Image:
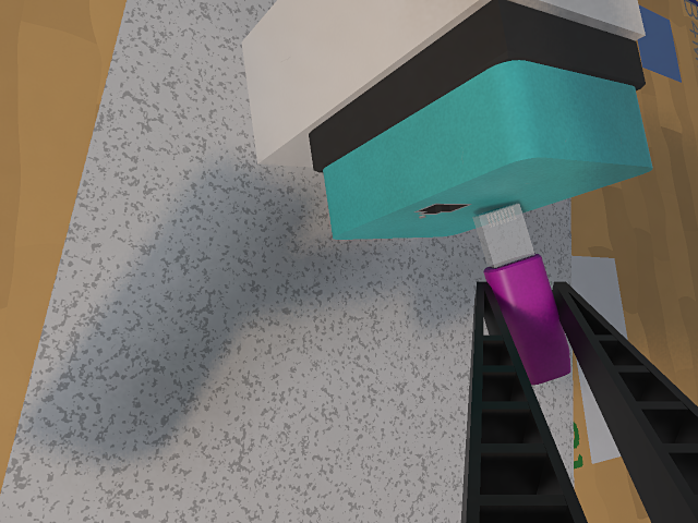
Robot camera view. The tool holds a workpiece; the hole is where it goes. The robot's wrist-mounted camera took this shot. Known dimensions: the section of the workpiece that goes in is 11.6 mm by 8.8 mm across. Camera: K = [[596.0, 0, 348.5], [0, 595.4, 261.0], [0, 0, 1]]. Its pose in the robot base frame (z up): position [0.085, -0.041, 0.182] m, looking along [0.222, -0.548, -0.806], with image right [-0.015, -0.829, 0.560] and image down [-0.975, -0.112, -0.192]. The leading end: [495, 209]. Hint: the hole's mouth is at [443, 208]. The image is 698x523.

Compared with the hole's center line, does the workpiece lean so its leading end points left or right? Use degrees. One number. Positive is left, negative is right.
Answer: 6.9
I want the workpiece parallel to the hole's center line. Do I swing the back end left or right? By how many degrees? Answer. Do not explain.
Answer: Left, 6.9 degrees
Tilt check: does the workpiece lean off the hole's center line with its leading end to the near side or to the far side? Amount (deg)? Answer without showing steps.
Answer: Near side, 12.6 degrees
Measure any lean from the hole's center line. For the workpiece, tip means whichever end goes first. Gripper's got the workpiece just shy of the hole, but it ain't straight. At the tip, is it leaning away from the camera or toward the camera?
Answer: Toward
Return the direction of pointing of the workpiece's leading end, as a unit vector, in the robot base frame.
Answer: [0.92, 0.39, 0.06]
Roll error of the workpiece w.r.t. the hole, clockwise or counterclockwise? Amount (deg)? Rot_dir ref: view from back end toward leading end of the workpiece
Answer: Counterclockwise, 33.8 degrees
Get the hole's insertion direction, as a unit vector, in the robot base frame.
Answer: [0.99, 0.16, 0.00]
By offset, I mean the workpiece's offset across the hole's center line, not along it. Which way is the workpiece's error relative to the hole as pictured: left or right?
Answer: Right
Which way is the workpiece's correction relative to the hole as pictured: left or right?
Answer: Left
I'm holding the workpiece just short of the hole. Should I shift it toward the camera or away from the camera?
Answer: I should shift it toward the camera.
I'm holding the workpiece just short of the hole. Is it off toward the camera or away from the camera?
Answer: It's off away from the camera.
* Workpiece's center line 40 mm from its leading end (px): [537, 346]
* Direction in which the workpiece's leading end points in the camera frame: [-0.31, -0.95, -0.06]
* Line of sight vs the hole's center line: 78.8 degrees
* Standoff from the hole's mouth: 1.6 mm
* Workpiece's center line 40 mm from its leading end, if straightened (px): [522, 355]
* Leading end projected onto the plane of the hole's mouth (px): [494, 204]
